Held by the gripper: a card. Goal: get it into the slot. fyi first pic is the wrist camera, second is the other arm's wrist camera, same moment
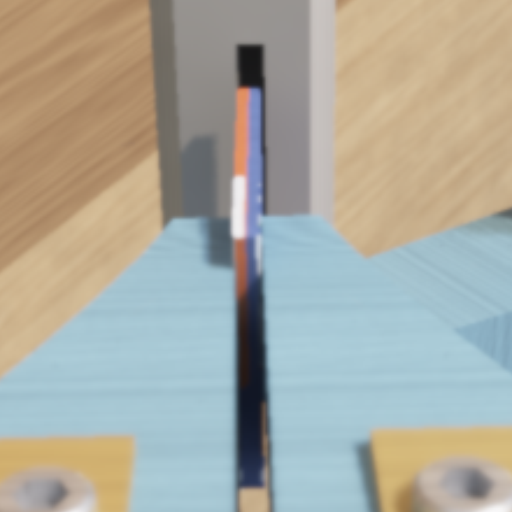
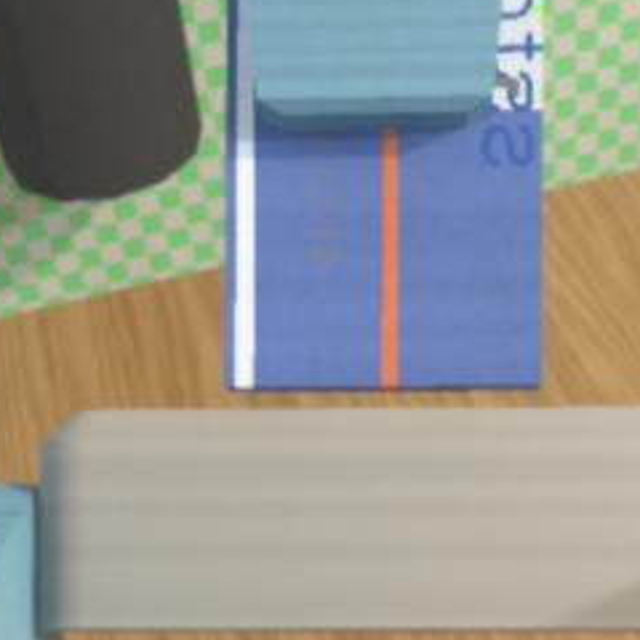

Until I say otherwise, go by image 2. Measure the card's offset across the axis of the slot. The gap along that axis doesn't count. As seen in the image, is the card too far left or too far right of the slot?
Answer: Too far left
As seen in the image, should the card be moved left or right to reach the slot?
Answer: Right
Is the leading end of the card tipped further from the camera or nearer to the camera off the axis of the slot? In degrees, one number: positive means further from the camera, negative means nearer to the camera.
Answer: 0
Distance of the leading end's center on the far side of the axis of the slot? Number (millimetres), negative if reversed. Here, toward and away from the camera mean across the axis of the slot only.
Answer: +0.1
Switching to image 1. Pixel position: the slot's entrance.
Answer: (252, 162)
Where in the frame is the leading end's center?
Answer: (251, 201)
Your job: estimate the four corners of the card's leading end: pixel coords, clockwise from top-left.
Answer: (238, 87), (260, 87), (264, 306), (243, 307)
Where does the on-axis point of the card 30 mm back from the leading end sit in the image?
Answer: (249, 356)
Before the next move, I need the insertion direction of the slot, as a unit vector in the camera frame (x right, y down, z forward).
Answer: [0.01, -0.50, 0.87]
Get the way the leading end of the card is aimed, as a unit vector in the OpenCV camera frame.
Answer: [0.00, -0.50, 0.87]
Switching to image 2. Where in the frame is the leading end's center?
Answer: (382, 389)
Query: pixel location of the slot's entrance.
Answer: (425, 420)
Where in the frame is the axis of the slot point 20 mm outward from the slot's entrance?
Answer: (424, 159)
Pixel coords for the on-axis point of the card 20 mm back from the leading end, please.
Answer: (383, 129)
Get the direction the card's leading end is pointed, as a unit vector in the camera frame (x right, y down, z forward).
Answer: [0.00, 1.00, -0.03]
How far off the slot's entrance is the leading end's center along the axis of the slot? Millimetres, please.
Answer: 2.4 mm
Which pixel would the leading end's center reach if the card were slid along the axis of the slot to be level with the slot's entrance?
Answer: (382, 420)
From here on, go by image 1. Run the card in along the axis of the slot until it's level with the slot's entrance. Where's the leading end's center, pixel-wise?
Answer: (251, 192)
